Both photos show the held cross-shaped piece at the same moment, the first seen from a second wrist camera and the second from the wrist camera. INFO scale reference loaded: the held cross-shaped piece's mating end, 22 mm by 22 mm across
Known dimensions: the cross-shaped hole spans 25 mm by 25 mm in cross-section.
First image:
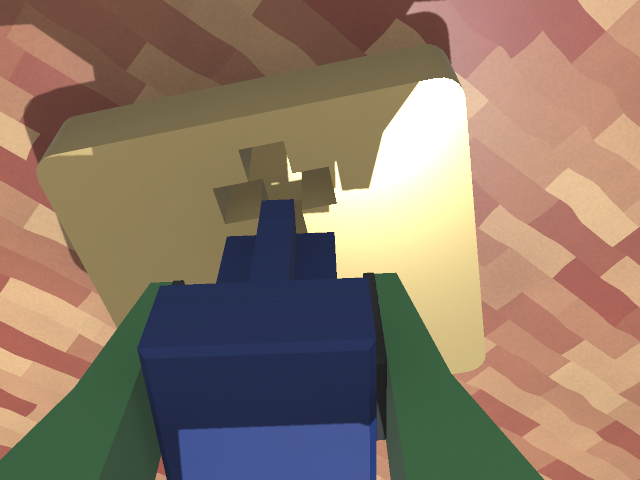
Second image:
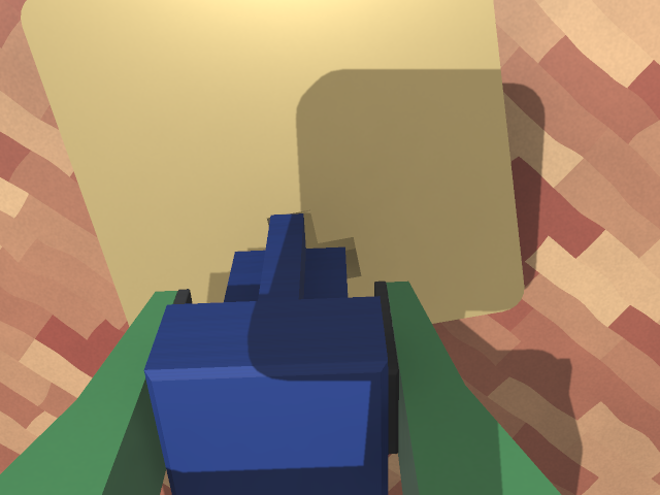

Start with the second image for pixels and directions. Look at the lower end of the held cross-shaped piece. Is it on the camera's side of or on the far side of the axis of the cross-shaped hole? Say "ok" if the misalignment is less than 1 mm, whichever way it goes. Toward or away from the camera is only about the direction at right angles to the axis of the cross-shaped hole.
camera's side

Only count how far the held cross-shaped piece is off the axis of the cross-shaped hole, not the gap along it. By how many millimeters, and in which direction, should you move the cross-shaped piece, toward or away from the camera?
5.5 mm away from the camera

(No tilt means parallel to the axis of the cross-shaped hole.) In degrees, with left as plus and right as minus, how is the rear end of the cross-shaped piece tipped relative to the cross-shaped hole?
-2°

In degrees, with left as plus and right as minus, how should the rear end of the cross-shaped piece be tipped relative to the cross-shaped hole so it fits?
+2°

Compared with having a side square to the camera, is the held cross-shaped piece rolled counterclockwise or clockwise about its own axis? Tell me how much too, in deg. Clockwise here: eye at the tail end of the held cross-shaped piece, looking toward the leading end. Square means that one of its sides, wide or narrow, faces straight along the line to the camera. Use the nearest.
8 degrees counterclockwise

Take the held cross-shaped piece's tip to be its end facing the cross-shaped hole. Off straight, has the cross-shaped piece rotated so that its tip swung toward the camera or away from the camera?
Toward the camera

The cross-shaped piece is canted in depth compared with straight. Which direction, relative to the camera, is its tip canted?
Toward the camera

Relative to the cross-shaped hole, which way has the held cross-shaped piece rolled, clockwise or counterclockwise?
clockwise

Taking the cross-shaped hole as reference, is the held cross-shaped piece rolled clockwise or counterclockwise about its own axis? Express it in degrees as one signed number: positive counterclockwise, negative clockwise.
-9

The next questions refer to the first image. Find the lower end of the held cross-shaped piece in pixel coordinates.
(282, 245)

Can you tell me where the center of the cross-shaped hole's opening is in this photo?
(275, 196)

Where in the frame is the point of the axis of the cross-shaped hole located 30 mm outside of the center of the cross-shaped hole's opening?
(271, 287)

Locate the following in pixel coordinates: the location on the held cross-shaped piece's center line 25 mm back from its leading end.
(275, 316)

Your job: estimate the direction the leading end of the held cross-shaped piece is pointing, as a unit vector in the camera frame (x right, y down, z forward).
[-0.01, -0.49, 0.87]

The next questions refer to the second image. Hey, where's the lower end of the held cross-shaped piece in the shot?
(291, 260)

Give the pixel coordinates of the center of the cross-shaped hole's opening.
(301, 267)

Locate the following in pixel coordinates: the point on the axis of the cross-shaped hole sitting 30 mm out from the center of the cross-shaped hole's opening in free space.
(292, 335)

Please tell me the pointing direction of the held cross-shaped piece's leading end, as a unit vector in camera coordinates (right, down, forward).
[-0.01, -0.49, 0.87]

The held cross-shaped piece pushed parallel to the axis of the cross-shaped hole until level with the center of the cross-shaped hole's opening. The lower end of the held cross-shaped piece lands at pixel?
(294, 242)

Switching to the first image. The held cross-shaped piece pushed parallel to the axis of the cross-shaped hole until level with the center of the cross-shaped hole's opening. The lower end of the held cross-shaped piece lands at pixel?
(282, 218)
